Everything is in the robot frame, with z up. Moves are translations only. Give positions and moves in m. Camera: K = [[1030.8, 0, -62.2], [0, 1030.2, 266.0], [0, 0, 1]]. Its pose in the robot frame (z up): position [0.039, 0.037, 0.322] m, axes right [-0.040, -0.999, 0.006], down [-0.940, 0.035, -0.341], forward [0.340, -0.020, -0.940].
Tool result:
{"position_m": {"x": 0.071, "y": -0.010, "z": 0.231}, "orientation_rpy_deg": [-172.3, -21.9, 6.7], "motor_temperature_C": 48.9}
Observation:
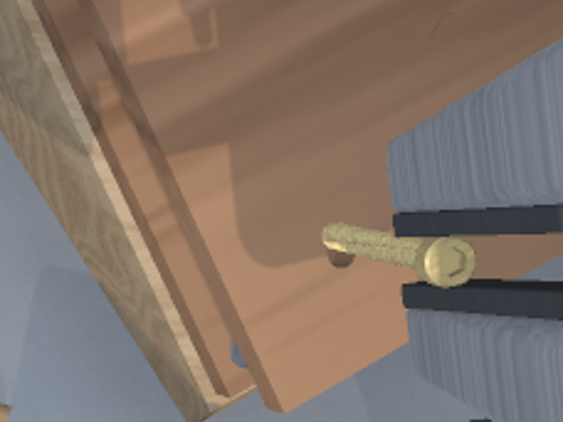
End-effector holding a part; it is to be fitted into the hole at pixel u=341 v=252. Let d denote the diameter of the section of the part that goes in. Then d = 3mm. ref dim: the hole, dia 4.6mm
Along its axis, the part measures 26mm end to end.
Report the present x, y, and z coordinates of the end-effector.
{"x": 0.071, "y": -0.010, "z": 0.231}

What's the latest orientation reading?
[-172.3, -21.9, 6.7]

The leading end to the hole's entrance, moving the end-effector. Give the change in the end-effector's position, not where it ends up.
{"x": 0.011, "y": -0.016, "z": -0.036}

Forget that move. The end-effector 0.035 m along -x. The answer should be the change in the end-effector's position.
{"x": -0.035, "y": 0.000, "z": 0.000}
